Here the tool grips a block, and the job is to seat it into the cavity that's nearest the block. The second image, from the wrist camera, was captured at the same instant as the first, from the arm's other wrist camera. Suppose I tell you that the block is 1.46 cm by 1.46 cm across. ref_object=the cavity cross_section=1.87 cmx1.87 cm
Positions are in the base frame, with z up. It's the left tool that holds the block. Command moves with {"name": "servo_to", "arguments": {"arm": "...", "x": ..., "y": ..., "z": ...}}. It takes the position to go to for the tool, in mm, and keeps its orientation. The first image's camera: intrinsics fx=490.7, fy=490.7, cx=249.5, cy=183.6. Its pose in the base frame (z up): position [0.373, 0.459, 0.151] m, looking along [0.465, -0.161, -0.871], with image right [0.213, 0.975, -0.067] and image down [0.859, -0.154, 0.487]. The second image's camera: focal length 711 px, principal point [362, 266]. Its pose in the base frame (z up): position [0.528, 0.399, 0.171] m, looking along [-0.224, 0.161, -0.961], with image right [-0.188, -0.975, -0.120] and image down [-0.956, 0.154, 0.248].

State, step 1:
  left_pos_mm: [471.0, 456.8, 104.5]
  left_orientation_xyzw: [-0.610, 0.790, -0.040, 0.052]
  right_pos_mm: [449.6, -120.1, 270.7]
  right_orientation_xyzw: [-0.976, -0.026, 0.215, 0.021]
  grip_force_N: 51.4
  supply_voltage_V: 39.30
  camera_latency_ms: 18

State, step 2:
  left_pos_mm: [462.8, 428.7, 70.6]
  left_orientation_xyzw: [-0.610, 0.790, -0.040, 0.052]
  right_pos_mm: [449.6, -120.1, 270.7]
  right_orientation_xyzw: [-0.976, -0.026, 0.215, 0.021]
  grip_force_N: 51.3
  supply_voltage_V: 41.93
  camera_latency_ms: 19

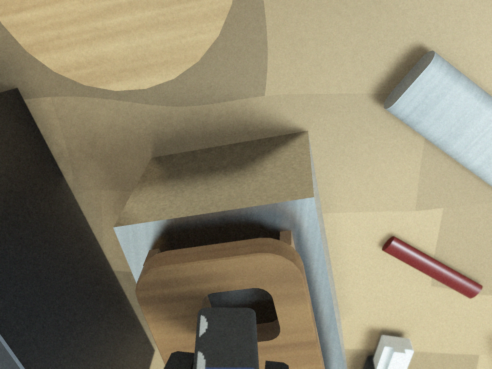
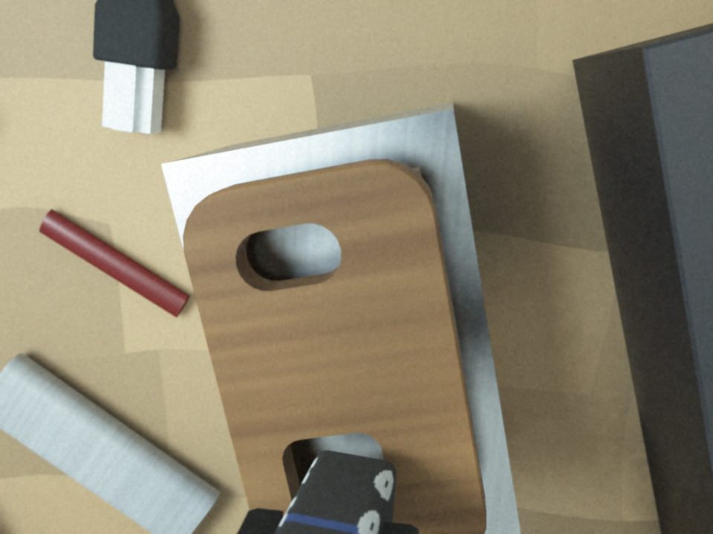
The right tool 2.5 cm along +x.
{"name": "servo_to", "arguments": {"arm": "right", "x": 474.6, "y": -120.1, "z": 270.7}}
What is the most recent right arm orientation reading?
[-0.976, -0.026, 0.215, 0.021]
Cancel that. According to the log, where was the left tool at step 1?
[471.0, 456.8, 104.5]
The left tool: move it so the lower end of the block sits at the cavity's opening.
{"name": "servo_to", "arguments": {"arm": "left", "x": 462.8, "y": 432.4, "z": 67.0}}
